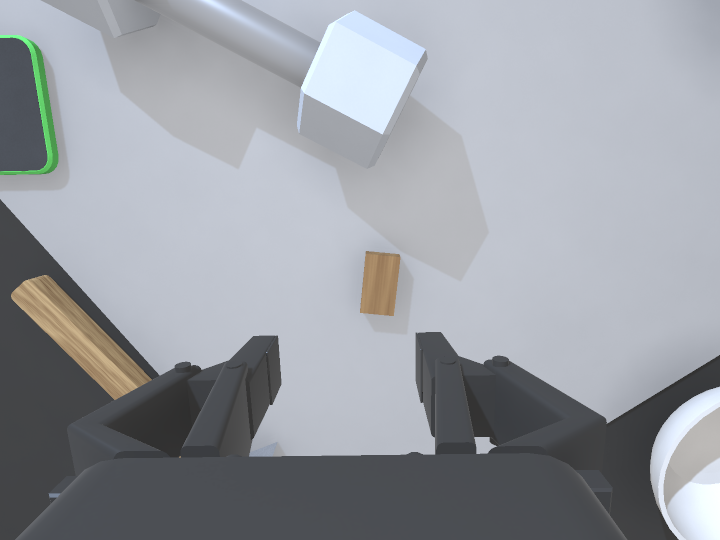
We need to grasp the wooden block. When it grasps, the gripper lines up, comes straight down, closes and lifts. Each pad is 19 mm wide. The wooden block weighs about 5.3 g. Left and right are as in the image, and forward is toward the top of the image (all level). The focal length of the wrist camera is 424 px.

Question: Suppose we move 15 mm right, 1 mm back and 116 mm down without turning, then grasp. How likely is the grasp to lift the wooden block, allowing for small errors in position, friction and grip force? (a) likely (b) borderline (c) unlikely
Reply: a
